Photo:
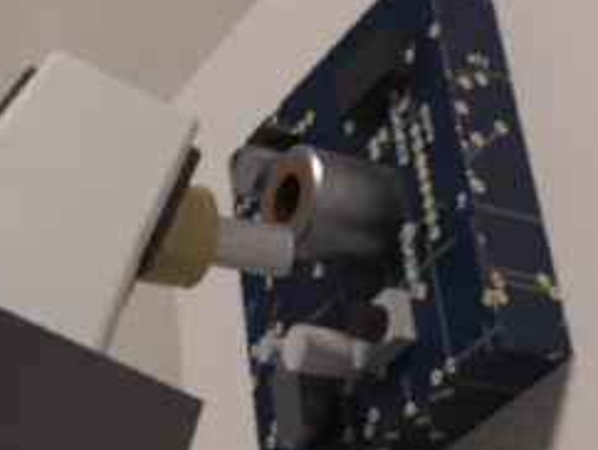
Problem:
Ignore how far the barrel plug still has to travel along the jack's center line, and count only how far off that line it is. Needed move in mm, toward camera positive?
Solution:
-7.2 mm
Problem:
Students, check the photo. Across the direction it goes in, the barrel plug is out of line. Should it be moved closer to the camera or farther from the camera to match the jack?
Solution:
Farther
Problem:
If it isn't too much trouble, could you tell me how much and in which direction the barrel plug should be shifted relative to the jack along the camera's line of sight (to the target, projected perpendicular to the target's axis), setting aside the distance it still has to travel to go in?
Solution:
7.2 mm away from the camera
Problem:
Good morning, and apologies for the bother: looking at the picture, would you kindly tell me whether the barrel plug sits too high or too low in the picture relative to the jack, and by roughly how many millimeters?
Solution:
Too low, by 5.7 mm
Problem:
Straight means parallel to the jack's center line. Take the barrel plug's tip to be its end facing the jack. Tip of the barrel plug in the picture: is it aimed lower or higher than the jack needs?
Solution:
higher
